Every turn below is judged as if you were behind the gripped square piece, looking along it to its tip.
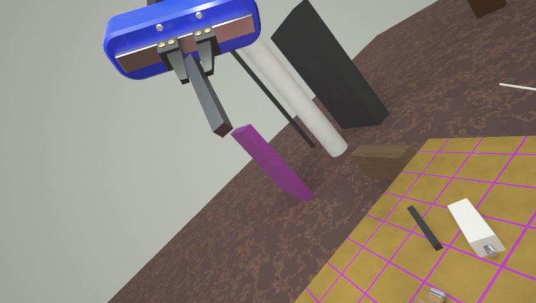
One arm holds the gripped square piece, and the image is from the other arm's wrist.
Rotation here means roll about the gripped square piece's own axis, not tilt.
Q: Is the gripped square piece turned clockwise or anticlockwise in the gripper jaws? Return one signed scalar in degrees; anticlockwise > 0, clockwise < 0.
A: -25
